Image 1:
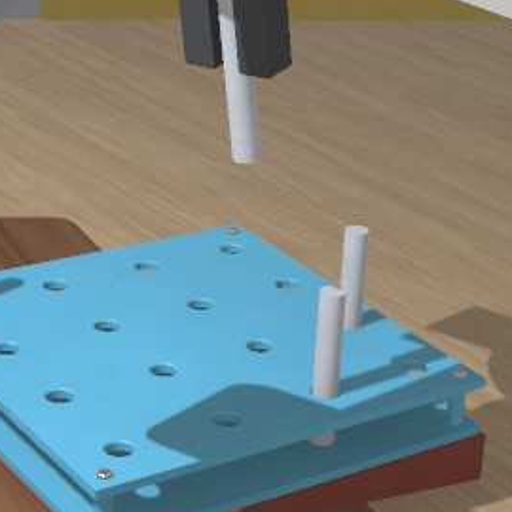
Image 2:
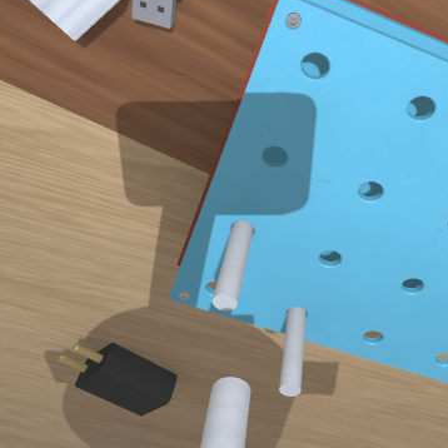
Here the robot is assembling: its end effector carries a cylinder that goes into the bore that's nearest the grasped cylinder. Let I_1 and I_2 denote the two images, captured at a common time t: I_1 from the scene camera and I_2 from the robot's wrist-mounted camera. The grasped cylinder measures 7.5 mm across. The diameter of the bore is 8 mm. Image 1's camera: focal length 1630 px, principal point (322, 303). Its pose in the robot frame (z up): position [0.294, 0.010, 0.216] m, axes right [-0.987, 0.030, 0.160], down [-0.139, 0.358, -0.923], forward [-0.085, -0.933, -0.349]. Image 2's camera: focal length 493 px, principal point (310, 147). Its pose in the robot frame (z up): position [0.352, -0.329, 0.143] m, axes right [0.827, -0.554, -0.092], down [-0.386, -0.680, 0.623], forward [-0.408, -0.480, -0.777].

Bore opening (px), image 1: (226, 418)
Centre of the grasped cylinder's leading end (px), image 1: (247, 157)
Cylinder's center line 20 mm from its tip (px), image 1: (240, 85)
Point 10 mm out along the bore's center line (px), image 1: (228, 386)
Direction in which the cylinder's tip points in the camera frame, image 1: [0.06, 0.87, 0.49]
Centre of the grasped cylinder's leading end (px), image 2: (231, 390)
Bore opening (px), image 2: (274, 157)
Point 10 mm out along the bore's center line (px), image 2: (271, 176)
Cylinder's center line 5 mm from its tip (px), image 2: (227, 414)
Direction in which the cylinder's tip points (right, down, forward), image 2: [-0.01, -0.41, 0.91]
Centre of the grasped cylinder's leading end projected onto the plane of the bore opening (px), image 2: (274, 165)
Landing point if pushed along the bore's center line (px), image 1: (233, 414)
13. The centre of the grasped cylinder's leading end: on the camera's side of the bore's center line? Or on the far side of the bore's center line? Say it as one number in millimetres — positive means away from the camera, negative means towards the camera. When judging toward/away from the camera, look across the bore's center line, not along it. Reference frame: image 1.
3
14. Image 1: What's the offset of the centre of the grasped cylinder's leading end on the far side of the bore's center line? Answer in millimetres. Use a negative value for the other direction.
3
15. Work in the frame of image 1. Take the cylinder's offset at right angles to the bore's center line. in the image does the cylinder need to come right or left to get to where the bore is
left
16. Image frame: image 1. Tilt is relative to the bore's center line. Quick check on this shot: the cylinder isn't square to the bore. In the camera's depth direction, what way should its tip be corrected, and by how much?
Toward the camera, 5.0°
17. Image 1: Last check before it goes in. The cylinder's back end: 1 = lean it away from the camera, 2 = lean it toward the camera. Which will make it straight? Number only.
1
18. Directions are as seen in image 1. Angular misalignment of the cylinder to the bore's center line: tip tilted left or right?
Right
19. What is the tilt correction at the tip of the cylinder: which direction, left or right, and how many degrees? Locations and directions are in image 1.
Left, 7.6°
